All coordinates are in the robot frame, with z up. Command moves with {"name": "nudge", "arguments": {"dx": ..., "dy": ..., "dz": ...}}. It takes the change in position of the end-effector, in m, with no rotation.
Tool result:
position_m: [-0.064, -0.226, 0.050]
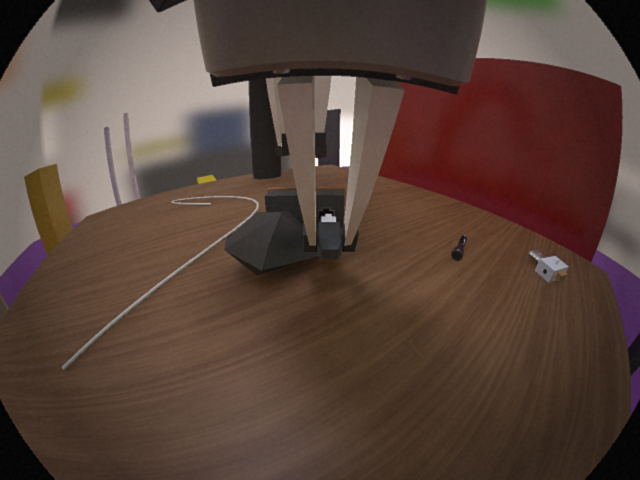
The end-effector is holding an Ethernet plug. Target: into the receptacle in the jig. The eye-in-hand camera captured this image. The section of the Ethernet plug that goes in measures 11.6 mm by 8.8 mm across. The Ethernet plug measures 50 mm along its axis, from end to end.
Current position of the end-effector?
[-0.064, -0.226, 0.050]
